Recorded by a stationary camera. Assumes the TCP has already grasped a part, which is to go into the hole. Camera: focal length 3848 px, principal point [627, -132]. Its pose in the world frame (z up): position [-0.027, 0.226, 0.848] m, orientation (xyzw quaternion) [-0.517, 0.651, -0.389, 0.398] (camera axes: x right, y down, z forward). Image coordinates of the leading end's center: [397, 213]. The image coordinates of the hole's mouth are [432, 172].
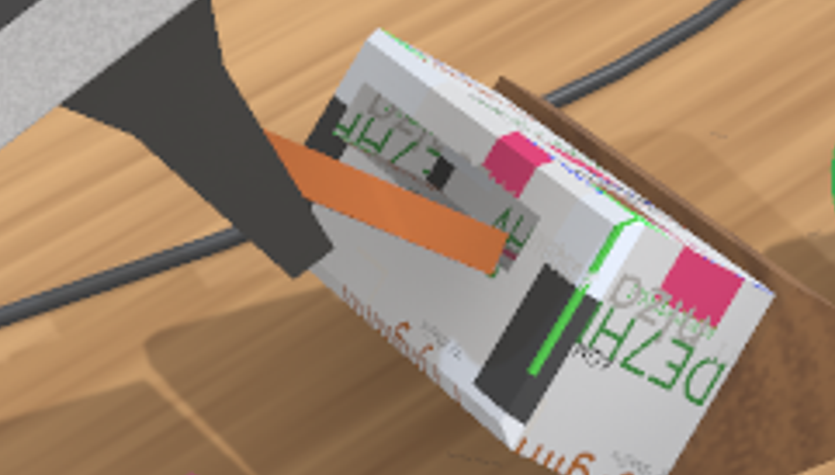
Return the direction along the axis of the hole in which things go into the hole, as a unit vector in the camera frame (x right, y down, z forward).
[0.71, 0.43, 0.56]
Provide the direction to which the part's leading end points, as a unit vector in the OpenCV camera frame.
[0.72, 0.37, 0.58]
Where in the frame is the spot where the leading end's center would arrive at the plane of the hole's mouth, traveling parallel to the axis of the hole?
[404, 217]
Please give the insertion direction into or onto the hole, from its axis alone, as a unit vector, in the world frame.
[0.25, -0.68, -0.69]
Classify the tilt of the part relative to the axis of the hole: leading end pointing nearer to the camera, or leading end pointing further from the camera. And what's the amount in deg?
1° further
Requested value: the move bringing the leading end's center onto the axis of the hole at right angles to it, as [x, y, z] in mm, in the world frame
[1.2, -3.8, 4.2]
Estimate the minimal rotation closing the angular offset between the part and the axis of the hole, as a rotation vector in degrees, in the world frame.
[3, 2, -1]
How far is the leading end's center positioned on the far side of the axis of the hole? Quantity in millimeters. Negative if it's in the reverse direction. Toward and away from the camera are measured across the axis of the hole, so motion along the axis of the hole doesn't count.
+0.9
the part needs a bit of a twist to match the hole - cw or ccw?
cw
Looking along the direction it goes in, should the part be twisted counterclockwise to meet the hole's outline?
No.
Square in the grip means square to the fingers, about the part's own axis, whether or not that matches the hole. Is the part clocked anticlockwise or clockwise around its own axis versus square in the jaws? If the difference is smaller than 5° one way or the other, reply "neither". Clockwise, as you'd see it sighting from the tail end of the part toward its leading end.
anticlockwise
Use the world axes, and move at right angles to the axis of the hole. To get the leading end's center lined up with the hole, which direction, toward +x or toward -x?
+x
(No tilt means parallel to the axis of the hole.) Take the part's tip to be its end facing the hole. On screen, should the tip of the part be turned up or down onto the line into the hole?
down
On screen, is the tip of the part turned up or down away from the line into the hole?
up
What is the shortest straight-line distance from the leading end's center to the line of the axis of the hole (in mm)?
5.8
